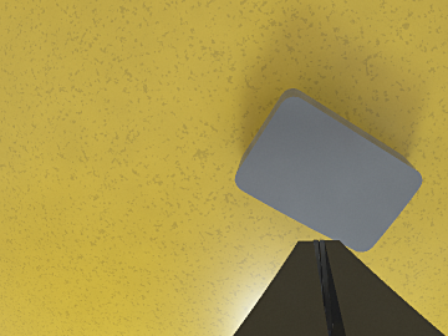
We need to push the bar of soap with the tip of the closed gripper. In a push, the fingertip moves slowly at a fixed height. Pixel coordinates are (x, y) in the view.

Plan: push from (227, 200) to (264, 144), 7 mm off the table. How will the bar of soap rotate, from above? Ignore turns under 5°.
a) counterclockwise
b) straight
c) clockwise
c
